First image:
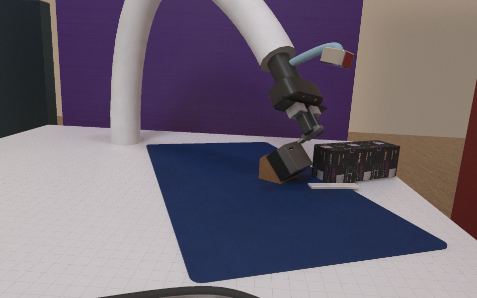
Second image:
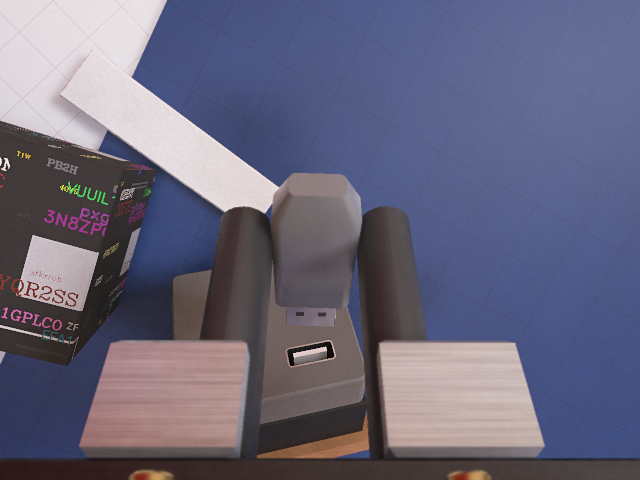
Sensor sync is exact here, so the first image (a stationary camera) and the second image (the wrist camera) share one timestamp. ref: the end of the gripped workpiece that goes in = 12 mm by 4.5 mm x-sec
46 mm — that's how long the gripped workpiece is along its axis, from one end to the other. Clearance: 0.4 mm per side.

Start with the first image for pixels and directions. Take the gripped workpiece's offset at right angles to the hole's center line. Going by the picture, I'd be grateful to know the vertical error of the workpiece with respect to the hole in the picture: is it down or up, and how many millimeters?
Up, 0.7 mm
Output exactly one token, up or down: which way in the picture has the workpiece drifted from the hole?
up
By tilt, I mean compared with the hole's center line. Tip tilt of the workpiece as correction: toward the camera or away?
As correction, the tip should be tilted 2° toward the camera.
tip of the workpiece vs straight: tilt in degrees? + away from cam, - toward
+2°
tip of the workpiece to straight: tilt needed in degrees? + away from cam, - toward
-2°
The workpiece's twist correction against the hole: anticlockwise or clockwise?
The twist correction is anticlockwise.
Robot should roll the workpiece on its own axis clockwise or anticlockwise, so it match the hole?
anticlockwise
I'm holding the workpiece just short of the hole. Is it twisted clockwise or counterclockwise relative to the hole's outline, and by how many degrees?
Clockwise, 13 degrees.
